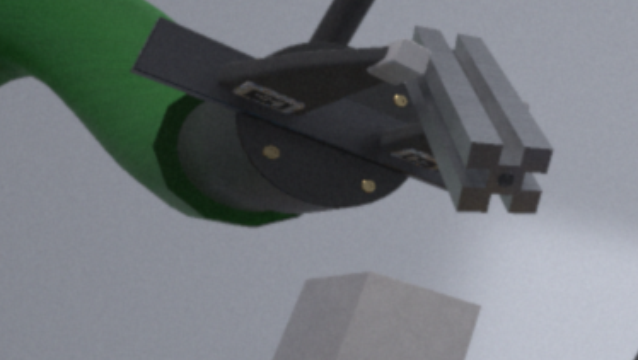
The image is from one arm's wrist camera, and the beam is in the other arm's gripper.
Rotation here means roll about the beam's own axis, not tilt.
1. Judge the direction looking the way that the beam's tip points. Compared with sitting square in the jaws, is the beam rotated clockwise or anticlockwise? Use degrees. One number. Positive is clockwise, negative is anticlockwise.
+21.3
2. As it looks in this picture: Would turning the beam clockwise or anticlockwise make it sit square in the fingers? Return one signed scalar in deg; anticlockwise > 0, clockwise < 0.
-21.3
